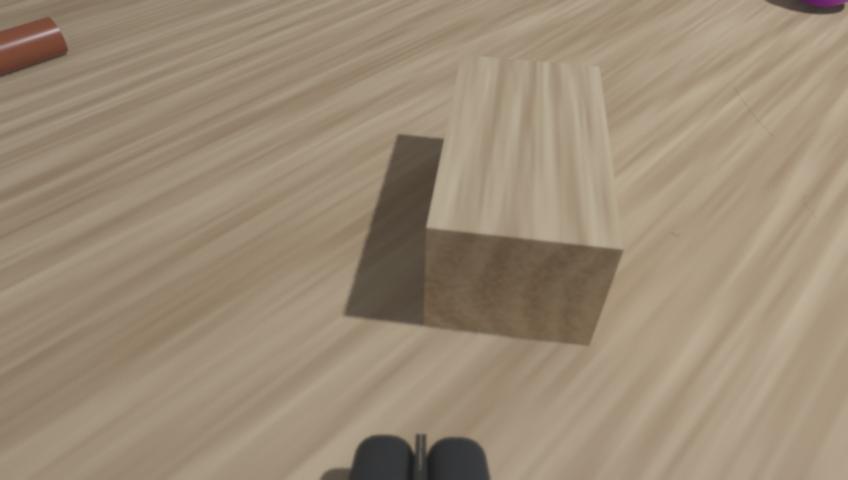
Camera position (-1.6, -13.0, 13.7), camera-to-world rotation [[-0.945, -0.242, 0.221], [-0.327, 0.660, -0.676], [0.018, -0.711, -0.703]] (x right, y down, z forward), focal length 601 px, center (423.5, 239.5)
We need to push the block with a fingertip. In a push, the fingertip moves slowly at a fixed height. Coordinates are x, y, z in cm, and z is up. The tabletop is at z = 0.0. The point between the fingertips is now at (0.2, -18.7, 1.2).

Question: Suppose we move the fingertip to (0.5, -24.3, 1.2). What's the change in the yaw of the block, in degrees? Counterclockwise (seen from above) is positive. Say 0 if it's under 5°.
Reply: 0

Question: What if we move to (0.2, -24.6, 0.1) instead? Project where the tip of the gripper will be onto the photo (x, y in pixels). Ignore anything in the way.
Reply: (486, 292)

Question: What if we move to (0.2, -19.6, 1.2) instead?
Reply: (433, 421)
